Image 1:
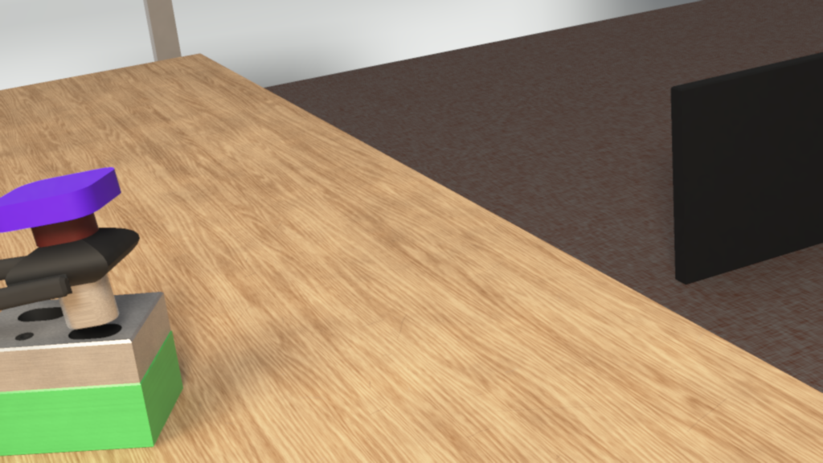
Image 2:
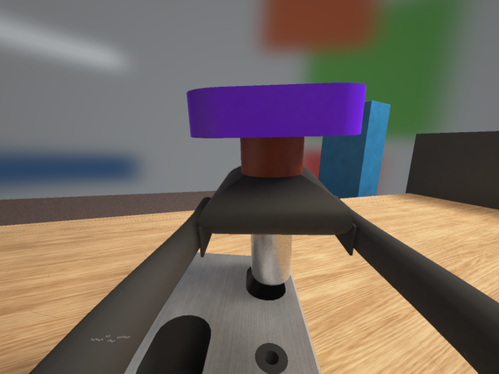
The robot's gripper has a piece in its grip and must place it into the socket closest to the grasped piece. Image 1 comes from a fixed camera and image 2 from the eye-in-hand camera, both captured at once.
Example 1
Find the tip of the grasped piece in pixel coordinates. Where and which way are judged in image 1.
(93, 321)

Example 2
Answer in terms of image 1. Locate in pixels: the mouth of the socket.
(95, 331)

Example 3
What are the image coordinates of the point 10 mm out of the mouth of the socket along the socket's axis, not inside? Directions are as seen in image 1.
(91, 315)

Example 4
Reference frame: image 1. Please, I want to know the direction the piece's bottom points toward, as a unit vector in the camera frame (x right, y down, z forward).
[0.21, 0.94, 0.27]

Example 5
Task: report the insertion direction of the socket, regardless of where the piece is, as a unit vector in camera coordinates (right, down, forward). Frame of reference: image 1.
[0.10, 0.93, 0.35]

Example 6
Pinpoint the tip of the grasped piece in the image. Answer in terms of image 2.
(270, 265)

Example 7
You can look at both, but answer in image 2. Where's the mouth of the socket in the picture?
(265, 279)

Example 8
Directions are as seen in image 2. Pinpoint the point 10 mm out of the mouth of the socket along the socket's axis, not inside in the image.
(266, 261)

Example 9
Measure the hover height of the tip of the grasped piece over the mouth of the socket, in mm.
7.2

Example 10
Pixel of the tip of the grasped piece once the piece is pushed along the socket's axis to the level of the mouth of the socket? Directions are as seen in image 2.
(269, 278)

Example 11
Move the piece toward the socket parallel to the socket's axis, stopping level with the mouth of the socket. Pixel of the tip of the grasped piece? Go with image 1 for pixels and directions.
(96, 333)

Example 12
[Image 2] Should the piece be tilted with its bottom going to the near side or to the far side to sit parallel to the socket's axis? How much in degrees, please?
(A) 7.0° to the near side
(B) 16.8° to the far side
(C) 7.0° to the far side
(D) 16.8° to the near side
A

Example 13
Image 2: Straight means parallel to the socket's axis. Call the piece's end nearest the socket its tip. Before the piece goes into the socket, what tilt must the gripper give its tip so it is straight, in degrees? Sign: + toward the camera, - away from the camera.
+7.0°

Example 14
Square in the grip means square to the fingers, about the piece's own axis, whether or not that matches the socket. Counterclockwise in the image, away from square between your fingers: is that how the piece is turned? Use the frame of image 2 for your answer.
No

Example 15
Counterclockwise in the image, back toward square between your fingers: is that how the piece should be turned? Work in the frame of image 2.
Yes

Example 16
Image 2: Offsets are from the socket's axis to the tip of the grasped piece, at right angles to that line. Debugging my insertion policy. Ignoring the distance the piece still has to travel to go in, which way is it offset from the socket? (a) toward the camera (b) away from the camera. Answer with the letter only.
b

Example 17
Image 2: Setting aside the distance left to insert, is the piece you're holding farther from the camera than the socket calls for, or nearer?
Farther

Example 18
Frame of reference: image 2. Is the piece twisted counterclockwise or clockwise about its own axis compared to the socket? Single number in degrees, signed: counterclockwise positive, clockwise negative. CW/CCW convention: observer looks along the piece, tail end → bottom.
-2.3

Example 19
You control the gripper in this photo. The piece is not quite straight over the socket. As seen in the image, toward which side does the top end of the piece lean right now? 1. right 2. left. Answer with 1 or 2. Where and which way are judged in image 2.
2

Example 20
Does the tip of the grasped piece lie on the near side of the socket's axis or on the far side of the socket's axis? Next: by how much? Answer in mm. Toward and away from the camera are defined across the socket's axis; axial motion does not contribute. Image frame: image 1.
2.7 mm to the near side

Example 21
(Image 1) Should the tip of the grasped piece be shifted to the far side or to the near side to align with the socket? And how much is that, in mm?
2.7 mm to the far side

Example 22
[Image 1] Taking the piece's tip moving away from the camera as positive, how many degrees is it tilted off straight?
-6.4°

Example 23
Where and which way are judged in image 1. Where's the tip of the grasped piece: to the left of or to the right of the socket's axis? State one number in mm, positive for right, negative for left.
0.5

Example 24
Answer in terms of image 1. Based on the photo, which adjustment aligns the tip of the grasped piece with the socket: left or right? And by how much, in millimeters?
0.5 mm left
